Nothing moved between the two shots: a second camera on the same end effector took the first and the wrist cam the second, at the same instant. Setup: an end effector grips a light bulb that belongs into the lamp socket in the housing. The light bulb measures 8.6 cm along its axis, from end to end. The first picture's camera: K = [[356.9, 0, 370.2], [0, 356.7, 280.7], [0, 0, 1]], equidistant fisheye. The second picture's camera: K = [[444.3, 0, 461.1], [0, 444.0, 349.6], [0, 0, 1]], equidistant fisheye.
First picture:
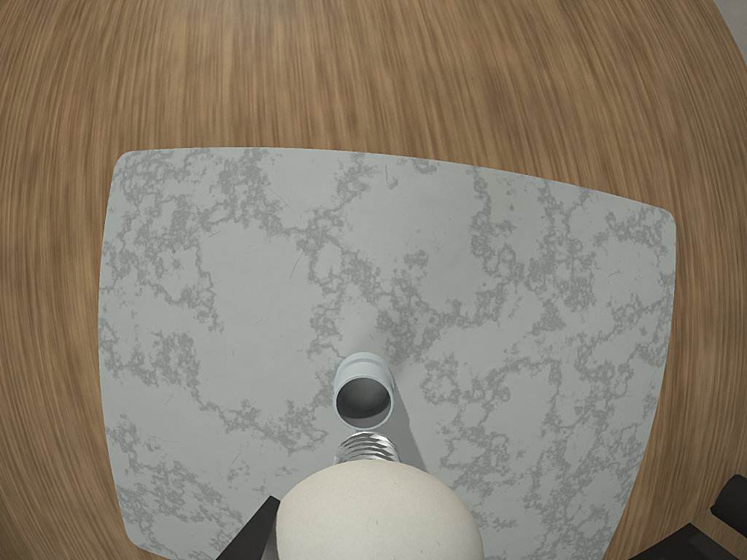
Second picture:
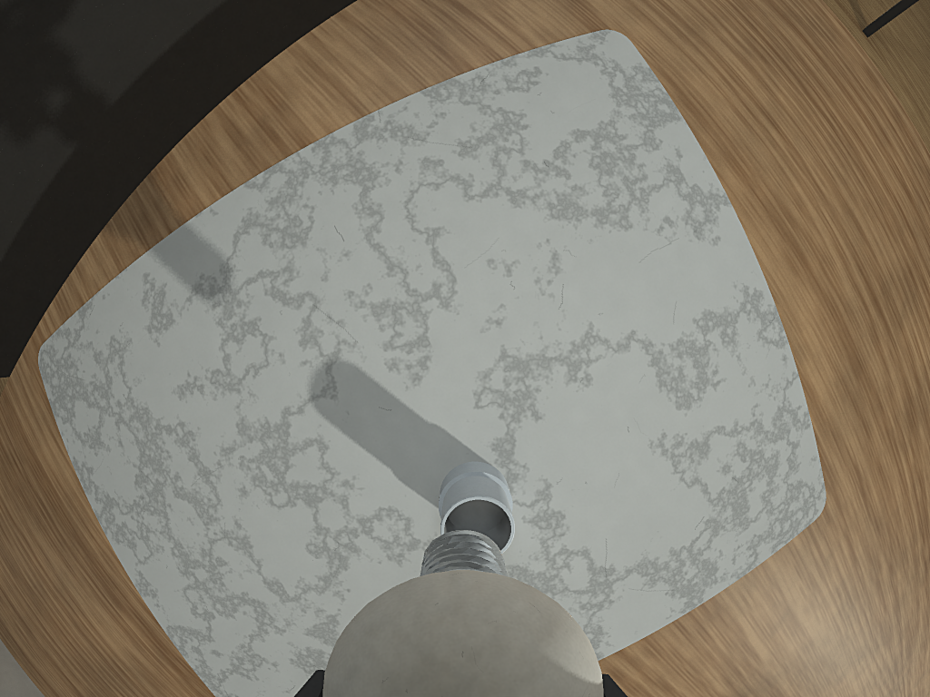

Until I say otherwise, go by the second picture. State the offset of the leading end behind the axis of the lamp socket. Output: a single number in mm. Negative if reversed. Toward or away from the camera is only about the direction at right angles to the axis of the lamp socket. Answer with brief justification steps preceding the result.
The second picture: leading end at x=463, y=563, lamp socket at x=477, y=530
The first picture: leading end at x=367, y=458, lamp socket at x=363, y=403
Let g be the gap along the axis, d the offset away from the second picture's camera, and s the offset to the right in the second picture
s ≈ -5.7 mm
In the second picture it looks 10.4 mm out along the axis: 0.41 g + 0.91 d + 0.03 s = 10.4
In the first picture it looks 22.2 mm out along the axis: 0.34 g - 0.83 d - 0.44 s = 22.2
Solving: g = 41.1 mm, d = -6.9 mm
Final answer: -6.9
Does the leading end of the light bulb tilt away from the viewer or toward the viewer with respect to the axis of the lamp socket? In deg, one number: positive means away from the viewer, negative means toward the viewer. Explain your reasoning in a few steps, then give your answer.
Leading end at x=463, y=563
50 mm back along its center line: x=463, y=670
If it were straight, that would be at x=464, y=668
The difference has a component of 2.1 px away from the viewer
At about 3.19 px/mm, that's 2.1 / 3.19 = 0.7 mm
Its tail end leans asin(0.7 / 50) = 1° that way, so its leading end points toward the viewer
Final answer: -1
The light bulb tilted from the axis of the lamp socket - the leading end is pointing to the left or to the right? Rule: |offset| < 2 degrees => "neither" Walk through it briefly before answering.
Leading end at x=463, y=563
50 mm back along its center line: x=463, y=670
If it were straight, that would be at x=464, y=668
The difference has a component of 1.6 px to the left
At about 4.7 px/mm, that's 1.6 / 4.7 = 0.3 mm
Its tail end leans asin(0.3 / 50) = 0° that way
Final answer: neither
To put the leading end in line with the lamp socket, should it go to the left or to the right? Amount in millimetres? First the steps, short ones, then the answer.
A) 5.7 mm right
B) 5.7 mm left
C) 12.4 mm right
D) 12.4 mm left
Leading end at x=463, y=563, lamp socket at x=477, y=530
Gap along the axis ≈ 40.7 mm
Pushed straight in, it lands at x=462, y=515
Its miss has a component of 14.3 px to the left
Scale that way ≈ 2.51 px/mm
Offset = 14.3 / 2.51 = 5.7 mm
Final answer: A
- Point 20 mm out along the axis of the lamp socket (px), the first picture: x=363, y=418
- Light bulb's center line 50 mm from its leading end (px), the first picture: x=370, y=540
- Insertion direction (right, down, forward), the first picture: [-0.01, -0.01, 1.00]
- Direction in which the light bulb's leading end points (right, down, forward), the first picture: [-0.03, 0.00, 1.00]
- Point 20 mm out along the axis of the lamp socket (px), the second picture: x=479, y=552
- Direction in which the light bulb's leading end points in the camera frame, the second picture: [0.00, -0.03, 1.00]
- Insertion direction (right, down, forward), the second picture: [0.00, -0.02, 1.00]
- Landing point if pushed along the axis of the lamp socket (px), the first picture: x=366, y=419
